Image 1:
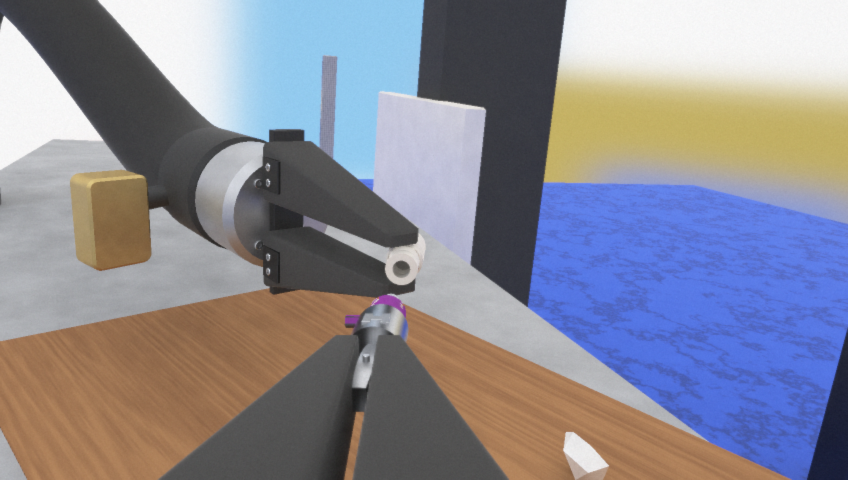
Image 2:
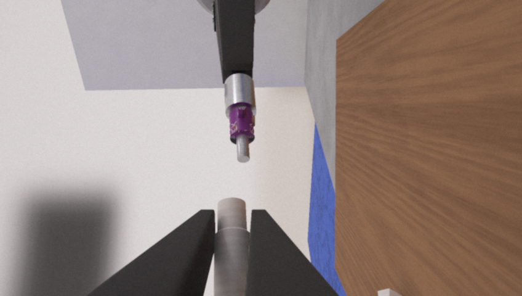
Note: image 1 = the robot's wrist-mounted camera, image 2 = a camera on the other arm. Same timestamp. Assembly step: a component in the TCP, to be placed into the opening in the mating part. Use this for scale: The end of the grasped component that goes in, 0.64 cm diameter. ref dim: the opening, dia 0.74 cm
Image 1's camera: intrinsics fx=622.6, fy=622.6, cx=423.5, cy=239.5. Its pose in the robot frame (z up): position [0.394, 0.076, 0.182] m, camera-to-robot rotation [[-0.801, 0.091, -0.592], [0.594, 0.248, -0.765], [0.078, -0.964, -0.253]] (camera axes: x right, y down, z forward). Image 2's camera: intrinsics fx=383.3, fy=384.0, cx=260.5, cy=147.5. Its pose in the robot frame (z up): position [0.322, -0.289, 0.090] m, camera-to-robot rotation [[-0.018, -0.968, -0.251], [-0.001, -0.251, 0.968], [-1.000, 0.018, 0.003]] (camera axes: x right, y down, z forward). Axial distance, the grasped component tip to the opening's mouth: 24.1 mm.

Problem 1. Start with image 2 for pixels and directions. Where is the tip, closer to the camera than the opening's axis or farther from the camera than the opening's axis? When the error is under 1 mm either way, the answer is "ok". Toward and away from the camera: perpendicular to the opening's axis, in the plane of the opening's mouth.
closer
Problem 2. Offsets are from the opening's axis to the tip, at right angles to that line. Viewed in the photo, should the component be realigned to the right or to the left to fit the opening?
Left
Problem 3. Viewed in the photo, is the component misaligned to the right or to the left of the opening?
Right
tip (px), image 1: (391, 301)
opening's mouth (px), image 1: (401, 269)
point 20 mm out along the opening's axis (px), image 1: (397, 281)
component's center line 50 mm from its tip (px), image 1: (375, 350)
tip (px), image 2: (243, 159)
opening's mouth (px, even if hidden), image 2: (231, 204)
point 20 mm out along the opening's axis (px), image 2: (230, 168)
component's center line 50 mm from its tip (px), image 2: (239, 88)
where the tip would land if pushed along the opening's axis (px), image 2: (245, 201)
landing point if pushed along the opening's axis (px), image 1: (396, 284)
